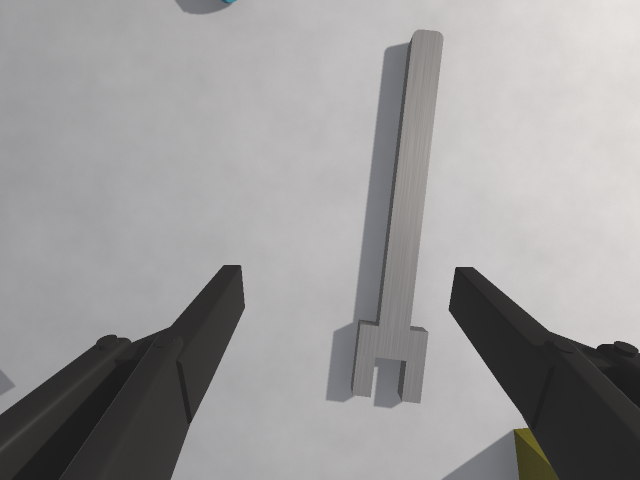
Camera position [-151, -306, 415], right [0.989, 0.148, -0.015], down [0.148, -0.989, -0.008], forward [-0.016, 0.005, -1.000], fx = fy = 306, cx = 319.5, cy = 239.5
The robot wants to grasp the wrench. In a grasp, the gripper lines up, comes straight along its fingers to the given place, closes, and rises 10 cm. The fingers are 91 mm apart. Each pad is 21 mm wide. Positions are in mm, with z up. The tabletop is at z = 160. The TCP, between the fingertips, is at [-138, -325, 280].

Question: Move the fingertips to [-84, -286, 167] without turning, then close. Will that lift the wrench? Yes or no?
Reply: Yes

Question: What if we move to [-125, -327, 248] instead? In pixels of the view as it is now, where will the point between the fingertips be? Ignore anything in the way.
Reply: [365, 287]

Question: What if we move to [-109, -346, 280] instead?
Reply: [405, 346]

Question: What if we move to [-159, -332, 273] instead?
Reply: [298, 295]

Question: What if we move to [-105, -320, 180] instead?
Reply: [381, 268]

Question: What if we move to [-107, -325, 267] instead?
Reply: [409, 293]

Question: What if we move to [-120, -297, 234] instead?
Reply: [378, 234]

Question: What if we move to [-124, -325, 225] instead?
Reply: [363, 278]
